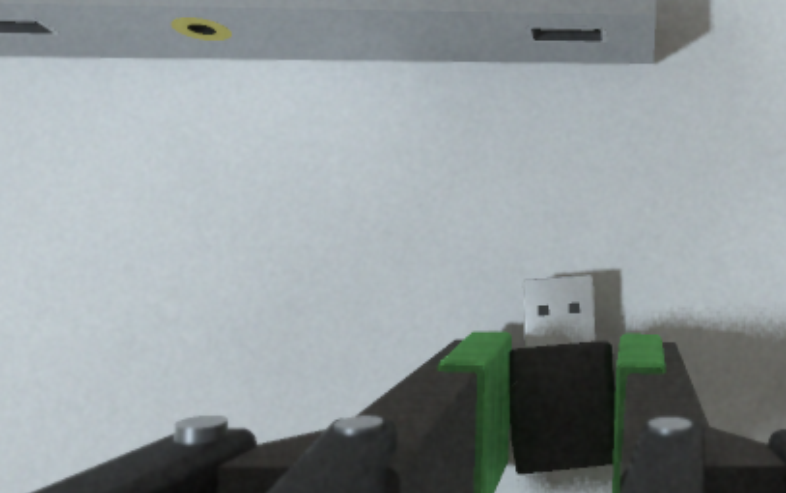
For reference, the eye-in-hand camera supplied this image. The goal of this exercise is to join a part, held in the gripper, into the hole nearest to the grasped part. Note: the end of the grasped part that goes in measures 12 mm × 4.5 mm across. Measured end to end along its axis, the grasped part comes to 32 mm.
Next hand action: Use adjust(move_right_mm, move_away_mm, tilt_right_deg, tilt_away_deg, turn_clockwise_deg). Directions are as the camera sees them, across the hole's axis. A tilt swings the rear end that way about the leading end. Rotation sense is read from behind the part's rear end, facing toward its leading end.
adjust(0.9, -6.3, -4, 0, 0)
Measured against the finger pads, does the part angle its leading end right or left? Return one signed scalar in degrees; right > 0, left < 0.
-6
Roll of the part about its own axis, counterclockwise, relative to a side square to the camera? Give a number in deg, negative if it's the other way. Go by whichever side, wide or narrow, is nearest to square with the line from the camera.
4
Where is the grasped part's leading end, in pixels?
(558, 278)
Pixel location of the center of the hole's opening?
(567, 34)
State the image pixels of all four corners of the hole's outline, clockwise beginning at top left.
(530, 27), (601, 28), (602, 41), (533, 40)
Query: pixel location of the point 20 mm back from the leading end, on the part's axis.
(563, 393)
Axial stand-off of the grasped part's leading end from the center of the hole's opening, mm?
44.5 mm
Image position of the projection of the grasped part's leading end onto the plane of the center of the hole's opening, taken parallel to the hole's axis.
(562, 48)
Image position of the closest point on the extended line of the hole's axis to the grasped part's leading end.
(563, 272)
